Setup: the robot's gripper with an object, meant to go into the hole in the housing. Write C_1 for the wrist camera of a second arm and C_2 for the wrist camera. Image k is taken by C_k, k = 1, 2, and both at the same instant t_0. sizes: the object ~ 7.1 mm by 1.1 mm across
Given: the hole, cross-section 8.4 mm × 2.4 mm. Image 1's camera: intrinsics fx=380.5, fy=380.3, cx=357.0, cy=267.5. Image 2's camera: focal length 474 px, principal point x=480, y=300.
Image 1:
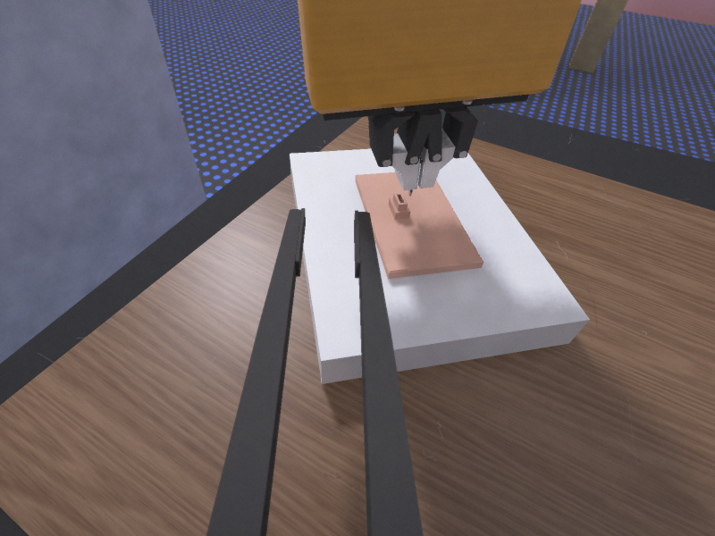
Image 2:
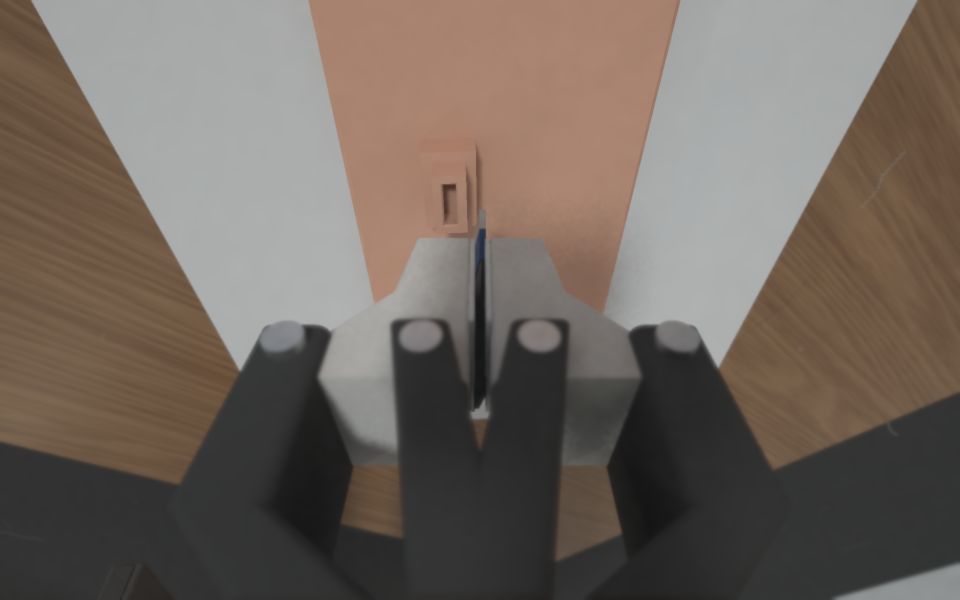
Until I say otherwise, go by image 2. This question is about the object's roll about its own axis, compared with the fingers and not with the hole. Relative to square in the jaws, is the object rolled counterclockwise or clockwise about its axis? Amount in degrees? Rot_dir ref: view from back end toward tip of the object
clockwise, 9°
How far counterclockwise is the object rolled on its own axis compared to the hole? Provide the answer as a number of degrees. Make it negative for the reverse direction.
-8
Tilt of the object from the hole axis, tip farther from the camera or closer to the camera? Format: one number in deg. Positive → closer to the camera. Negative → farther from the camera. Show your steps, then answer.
If it were straight, the object would be seen about 34° from end-on
It's seen about 52° from end-on
Its back end leans 52 - 34 = 18° farther from the camera, so its tip points closer to the camera
Answer: 18
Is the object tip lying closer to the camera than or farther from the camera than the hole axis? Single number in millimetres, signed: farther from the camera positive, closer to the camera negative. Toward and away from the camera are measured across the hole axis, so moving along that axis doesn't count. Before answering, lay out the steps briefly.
Image 2: tip at x=479, y=222, hole at x=450, y=205
Image 1: tip at x=409, y=191, hole at x=400, y=198
Let g be the gap along the axis, d the offset away from image 2's camera, and s the offset to the right in image 2
s ≈ 5.0 mm
In image 2 it looks 2.9 mm out along the axis: 0.53 g + 0.85 d - 0.05 s = 2.9
In image 1 it looks 5.1 mm out along the axis: 0.81 g - 0.55 d + 0.23 s = 5.1
Solving: g = 5.2 mm, d = 0.5 mm
Answer: 0.5
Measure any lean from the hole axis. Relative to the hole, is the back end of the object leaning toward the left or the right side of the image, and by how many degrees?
Toward the left side, 3 degrees
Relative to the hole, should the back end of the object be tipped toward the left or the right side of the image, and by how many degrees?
Toward the right side, 3 degrees
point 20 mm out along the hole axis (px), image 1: x=405, y=171
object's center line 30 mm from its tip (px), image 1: x=419, y=160
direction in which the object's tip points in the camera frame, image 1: [-0.06, 0.41, 0.91]
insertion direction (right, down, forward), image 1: [-0.05, 0.67, 0.74]
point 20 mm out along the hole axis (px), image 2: x=451, y=277
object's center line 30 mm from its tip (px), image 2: x=480, y=388
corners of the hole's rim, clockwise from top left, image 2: x=442, y=185, x=456, y=185, x=457, y=225, x=444, y=225
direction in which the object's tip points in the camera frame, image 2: [0.00, -0.88, 0.48]
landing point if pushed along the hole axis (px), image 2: x=477, y=206
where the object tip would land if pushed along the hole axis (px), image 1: x=408, y=198
